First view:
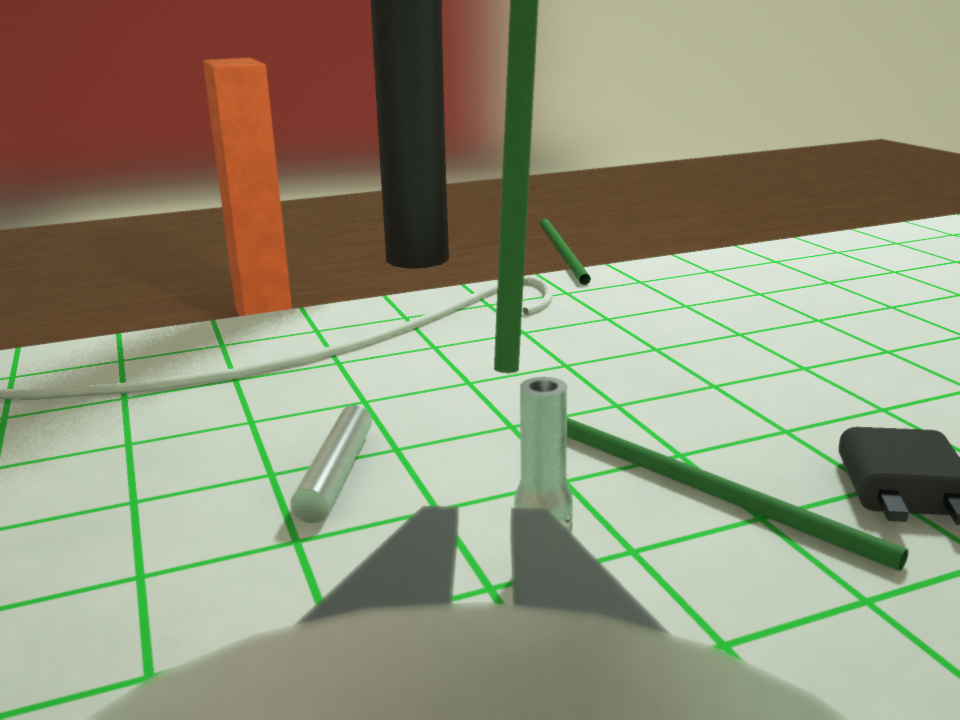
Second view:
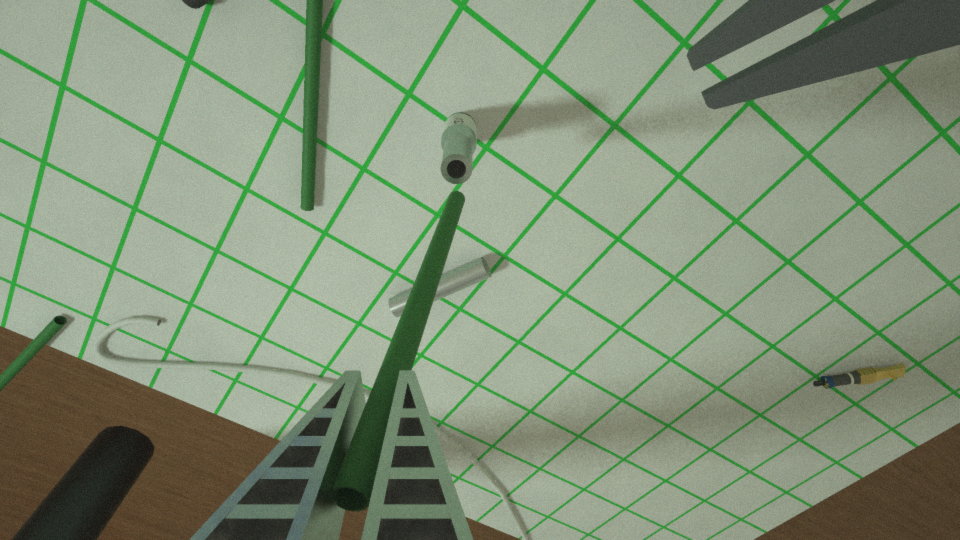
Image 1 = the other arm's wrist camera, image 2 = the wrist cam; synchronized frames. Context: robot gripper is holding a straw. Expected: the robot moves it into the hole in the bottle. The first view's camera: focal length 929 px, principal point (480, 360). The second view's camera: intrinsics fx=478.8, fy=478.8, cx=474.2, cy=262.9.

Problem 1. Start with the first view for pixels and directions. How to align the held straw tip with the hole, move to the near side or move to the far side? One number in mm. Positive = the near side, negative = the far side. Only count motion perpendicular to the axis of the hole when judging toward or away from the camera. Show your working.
The first view: tip at (506, 369), hole at (543, 386)
The second view: tip at (456, 198), hole at (456, 169)
Let g be the gap along the axis, d the offset away from the first view's camera, and s the offset to the right in the first view
s ≈ -11.2 mm
In the first view it looks 5.1 mm out along the axis: 0.91 g + 0.4 d + 0.01 s = 5.1
In the second view it looks 1.4 mm across the axis (right is positive): -0.79 d - 0.61 s = 1.4
Solving: g = 2.7 mm, d = 6.9 mm
Final answer: +6.9
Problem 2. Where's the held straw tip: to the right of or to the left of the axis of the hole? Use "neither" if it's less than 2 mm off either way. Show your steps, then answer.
Tip at (506, 369), hole at (543, 386)
Gap along the axis ≈ 2.6 mm
Pushed straight in, it lands at (506, 377)
Its miss has a component of 37.0 px left
Scale that way ≈ 3.3 px/mm
Offset = 37.0 / 3.3 = 11.2 mm
Final answer: Left
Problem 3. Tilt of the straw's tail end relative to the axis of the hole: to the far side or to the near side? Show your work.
If it were straight, the straw would be seen about 67° from end-on
It's seen about 72° from end-on
Its tail end leans 72 - 67 = 5° to the far side, so its tip points to the near side
Final answer: Far side
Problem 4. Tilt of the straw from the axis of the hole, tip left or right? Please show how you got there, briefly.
Tip at (506, 369)
50 mm back along its center line: (514, 205)
If it were straight, that would be at (503, 208)
The difference has a component of 10.3 px right
At about 3.47 px/mm, that's 10.3 / 3.47 = 3.0 mm
Its tail end leans asin(3.0 / 50) = 3° that way, so its tip points left
Final answer: Left
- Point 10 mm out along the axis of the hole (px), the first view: (543, 355)
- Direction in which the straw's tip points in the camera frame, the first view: [-0.04, 0.95, 0.30]
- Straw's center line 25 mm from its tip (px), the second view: (448, 222)
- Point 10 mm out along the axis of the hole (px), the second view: (455, 177)
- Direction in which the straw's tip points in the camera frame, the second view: [0.11, -0.50, 0.86]
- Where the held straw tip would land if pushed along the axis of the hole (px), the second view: (456, 196)
